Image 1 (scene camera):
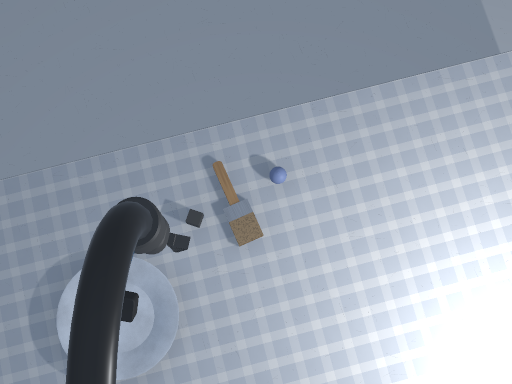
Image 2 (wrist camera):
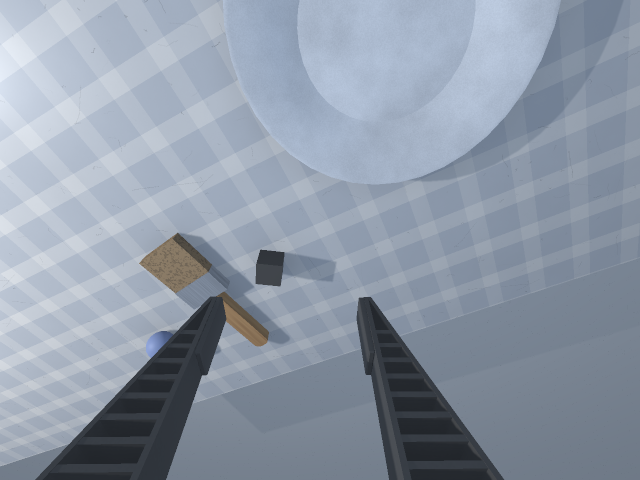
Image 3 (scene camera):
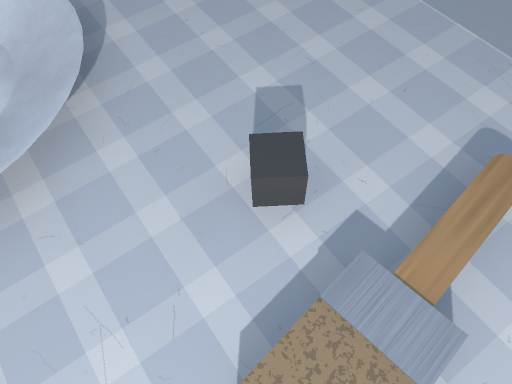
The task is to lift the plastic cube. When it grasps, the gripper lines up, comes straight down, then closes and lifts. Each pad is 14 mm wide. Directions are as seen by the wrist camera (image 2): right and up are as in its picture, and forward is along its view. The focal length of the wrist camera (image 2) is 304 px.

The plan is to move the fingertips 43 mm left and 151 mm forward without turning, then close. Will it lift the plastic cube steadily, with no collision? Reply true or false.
true

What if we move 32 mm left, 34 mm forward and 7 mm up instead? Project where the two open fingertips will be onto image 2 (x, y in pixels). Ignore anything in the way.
[187, 282] and [294, 283]

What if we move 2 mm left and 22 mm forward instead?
[232, 298] and [347, 299]

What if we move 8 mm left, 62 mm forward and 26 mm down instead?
[242, 325] and [334, 325]

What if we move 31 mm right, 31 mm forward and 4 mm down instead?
[297, 302] and [405, 302]
